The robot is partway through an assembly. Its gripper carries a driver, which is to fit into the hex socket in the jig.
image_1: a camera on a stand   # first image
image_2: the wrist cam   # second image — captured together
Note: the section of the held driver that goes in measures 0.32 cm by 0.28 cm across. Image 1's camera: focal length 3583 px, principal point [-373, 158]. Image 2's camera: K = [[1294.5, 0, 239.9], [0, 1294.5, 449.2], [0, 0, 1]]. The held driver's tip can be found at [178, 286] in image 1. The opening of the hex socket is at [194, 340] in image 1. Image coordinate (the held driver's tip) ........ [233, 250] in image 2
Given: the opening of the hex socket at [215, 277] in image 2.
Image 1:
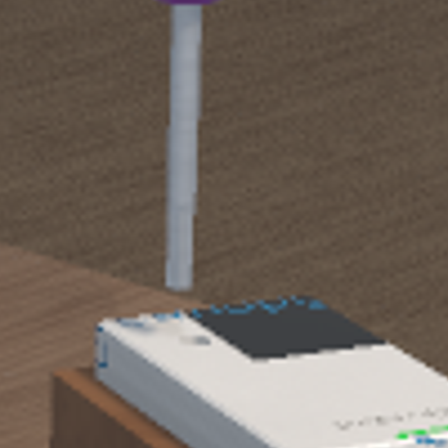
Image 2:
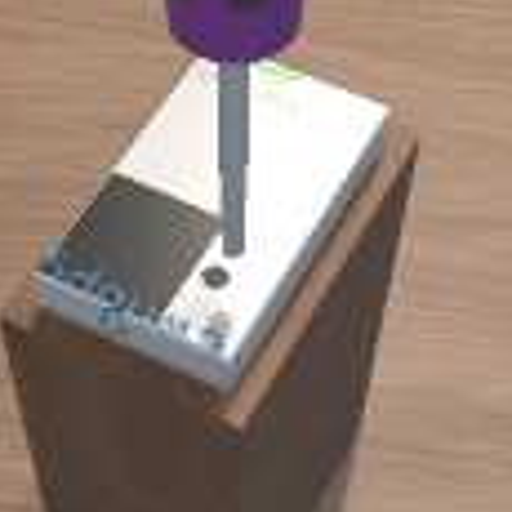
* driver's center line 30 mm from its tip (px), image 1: [186, 32]
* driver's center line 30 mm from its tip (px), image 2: [234, 68]
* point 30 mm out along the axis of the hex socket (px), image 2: [217, 107]

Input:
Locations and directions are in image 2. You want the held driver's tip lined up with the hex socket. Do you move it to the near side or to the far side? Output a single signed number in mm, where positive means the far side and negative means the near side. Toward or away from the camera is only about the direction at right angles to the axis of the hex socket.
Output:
+1

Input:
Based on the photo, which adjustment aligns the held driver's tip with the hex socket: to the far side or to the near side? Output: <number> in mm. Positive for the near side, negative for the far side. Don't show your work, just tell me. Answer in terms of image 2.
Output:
-1
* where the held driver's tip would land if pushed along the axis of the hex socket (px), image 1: [177, 343]

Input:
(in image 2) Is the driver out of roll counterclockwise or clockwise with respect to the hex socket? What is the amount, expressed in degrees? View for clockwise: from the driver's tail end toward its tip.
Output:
Can't tell exactly from this view: probably between 19 degrees clockwise and 26 degrees counterclockwise. I'd look again from closer, or from another side.
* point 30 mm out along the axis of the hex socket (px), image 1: [202, 90]
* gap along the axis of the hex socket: 7 mm
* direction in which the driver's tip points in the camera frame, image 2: [-0.01, 0.48, 0.88]
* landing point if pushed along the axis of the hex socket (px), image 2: [232, 283]

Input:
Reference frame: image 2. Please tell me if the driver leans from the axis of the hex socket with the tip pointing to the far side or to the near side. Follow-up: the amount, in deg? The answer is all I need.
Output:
far side, 1 degree
